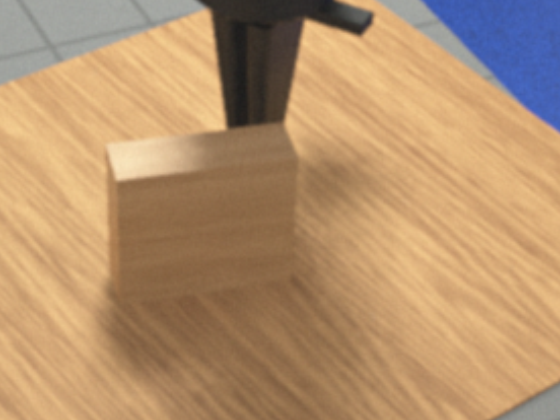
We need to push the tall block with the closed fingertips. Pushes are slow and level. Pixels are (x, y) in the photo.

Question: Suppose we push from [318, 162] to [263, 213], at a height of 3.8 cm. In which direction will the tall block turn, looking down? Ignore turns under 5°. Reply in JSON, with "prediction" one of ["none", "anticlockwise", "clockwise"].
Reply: {"prediction": "clockwise"}
